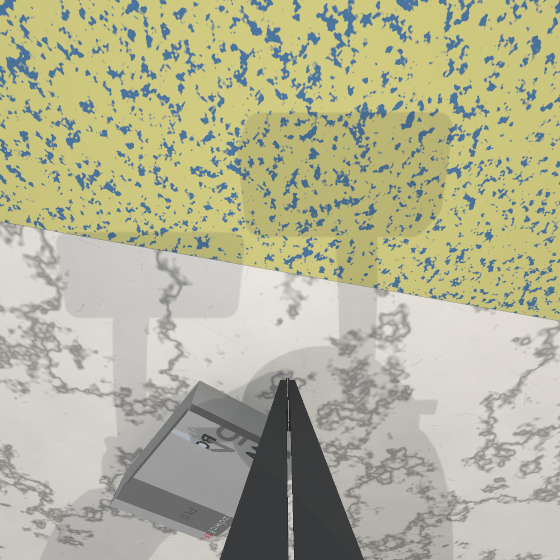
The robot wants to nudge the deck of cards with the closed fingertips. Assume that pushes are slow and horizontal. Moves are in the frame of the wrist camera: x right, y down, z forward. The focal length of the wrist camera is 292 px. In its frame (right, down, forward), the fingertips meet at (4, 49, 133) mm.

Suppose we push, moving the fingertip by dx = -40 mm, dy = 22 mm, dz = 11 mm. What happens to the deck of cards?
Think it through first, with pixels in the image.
The push goes from (287, 388) to (205, 425).
In the image, it goes mostly left.
The center of mass is at (205, 469).
The push's line passes above the center of mass.
Pushing left, above the center of mass, turns it counterclockwise.
Answer: It slides, and turns counterclockwise by about 15° (seen from above).
